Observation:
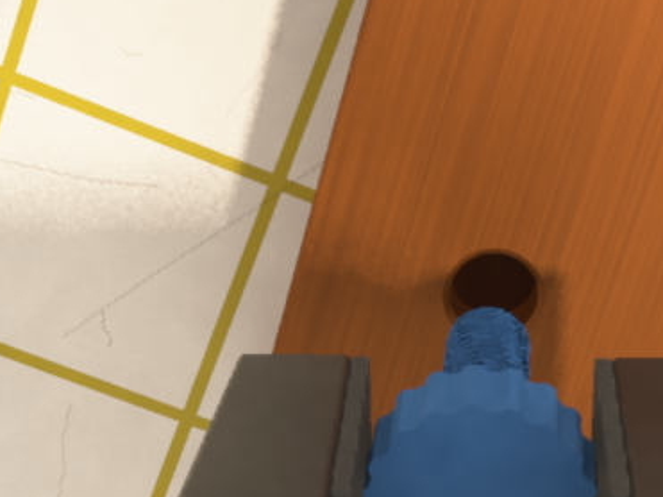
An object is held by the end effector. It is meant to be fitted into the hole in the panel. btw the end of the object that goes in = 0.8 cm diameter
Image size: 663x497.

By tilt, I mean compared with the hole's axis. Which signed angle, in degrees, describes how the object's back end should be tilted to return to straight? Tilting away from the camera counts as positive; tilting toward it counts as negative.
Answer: -3°
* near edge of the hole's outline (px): (493, 254)
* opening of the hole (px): (493, 297)
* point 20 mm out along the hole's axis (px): (494, 376)

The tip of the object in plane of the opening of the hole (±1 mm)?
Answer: no

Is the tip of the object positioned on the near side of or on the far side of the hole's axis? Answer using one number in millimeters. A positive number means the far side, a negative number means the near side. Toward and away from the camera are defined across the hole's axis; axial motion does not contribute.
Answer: 0.6
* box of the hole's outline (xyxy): [449, 255, 538, 338]
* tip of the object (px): (488, 343)

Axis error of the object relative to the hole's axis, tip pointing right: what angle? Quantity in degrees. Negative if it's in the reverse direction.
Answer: 1

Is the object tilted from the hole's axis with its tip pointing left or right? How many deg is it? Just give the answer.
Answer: 1 deg right
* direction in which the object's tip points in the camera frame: [0.03, -0.49, 0.87]
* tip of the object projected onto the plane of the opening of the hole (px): (488, 302)
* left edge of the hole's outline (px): (449, 297)
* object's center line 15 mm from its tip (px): (484, 416)
